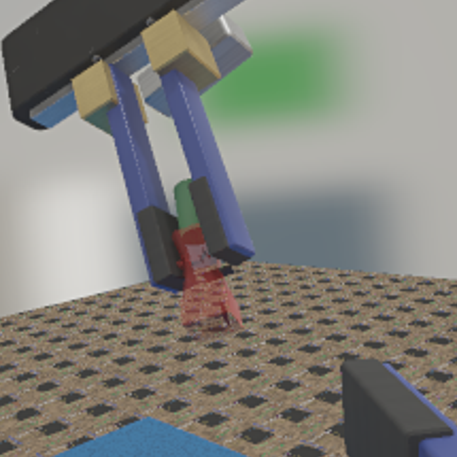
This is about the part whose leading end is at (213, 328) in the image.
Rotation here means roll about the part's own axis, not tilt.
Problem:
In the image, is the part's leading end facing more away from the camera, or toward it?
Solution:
Toward

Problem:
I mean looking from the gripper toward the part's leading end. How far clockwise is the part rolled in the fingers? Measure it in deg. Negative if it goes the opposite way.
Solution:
-12
